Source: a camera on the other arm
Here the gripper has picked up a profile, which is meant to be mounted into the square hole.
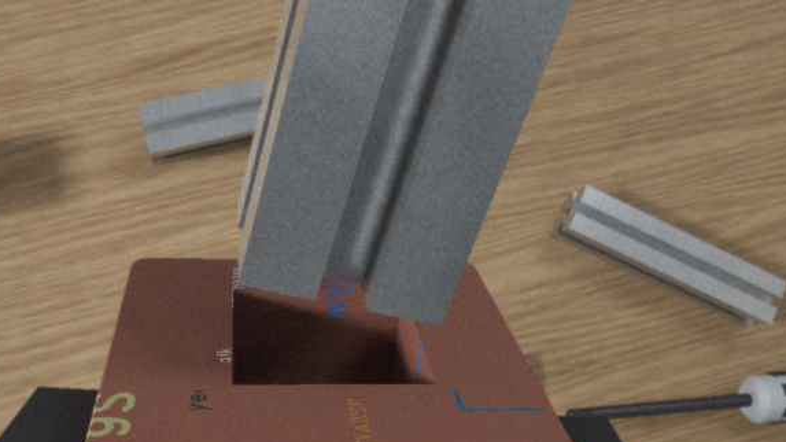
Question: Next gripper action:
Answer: Tilt the profile's rear end 13° left, pivoting on its leading end. Shift the profile 2.4 mm to the far side. Then slide it straight in.

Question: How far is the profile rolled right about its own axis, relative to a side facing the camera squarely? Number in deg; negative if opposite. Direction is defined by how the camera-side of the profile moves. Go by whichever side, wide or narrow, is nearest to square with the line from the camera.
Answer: +13
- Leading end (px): [332, 259]
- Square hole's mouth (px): [325, 332]
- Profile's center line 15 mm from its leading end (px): [375, 119]
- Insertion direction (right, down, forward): [-0.04, 0.85, 0.53]
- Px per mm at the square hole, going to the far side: 4.4
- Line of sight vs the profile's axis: 67°
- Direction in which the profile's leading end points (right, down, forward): [-0.26, 0.82, 0.51]
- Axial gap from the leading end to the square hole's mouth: 10.2 mm
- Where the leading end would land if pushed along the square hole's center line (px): [326, 343]
